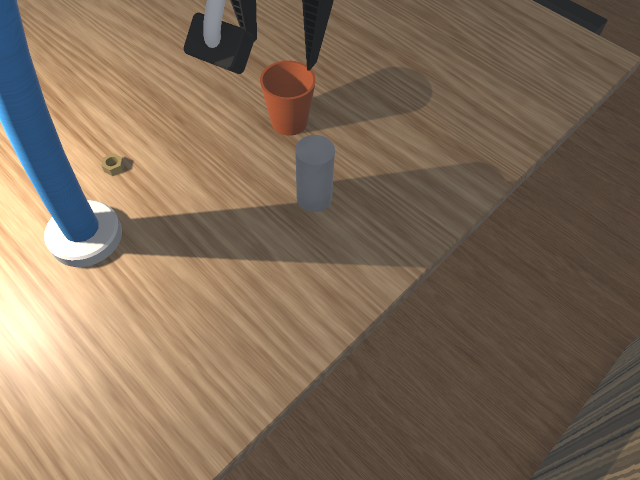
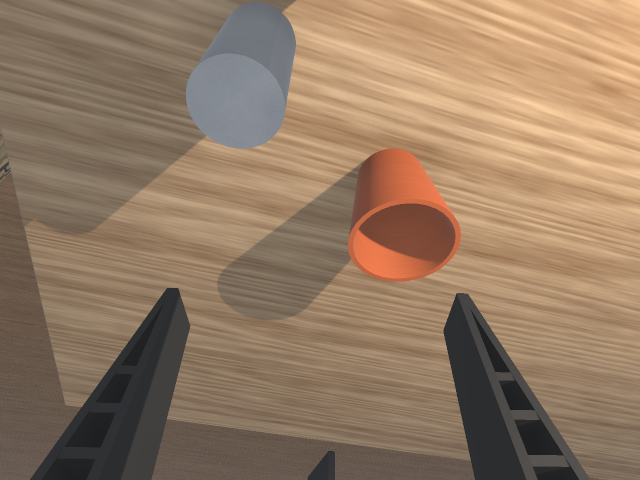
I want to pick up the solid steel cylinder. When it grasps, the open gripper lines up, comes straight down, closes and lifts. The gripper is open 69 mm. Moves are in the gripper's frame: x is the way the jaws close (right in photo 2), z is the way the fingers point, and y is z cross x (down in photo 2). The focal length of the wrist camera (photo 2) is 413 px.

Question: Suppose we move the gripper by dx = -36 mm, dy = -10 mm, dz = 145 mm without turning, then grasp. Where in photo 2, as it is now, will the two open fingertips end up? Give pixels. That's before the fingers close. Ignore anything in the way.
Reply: (182, 67) and (319, 69)

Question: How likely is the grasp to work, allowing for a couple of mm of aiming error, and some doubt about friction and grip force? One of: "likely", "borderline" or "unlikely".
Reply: borderline

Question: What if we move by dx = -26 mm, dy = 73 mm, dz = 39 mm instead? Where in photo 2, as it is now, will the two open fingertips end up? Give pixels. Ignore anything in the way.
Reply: (180, 341) and (334, 344)

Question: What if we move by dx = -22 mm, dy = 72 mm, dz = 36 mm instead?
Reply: (188, 344) and (344, 347)
